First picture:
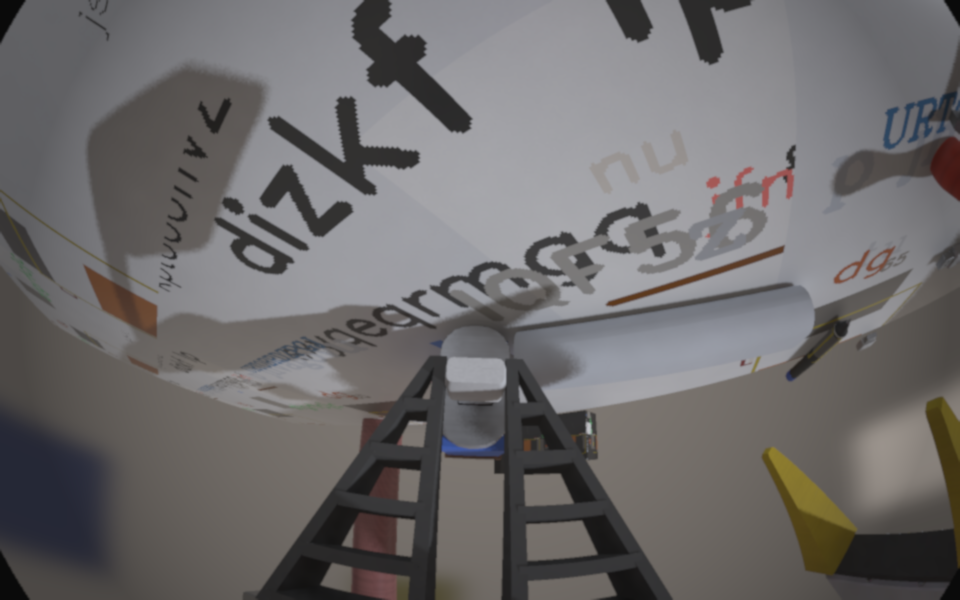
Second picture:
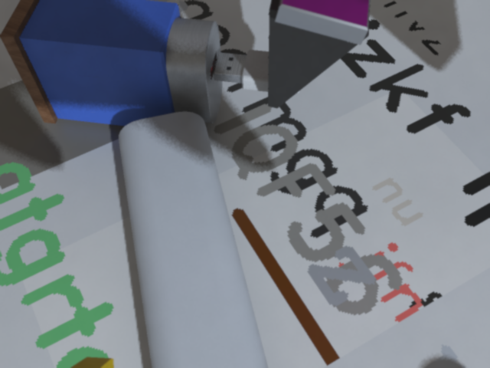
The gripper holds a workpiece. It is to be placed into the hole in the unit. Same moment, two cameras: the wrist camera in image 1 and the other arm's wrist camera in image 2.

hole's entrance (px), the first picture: [475, 398]
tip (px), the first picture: [475, 397]
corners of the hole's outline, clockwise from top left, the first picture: [458, 391], [492, 392], [492, 405], [458, 404]
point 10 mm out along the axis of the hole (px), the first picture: [475, 392]
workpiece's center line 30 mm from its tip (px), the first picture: [475, 375]
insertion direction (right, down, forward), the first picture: [-0.03, 0.49, 0.87]
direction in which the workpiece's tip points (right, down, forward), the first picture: [-0.03, 0.49, 0.87]
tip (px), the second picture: [216, 66]
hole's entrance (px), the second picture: [213, 66]
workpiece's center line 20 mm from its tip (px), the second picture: [264, 71]
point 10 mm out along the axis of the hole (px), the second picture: [237, 68]
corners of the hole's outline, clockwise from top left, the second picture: [216, 51], [216, 59], [211, 81], [210, 72]
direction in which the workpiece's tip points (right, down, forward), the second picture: [-0.99, -0.12, 0.10]
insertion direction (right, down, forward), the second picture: [-0.99, -0.12, 0.10]
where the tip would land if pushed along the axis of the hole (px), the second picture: [213, 66]
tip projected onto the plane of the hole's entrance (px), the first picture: [475, 398]
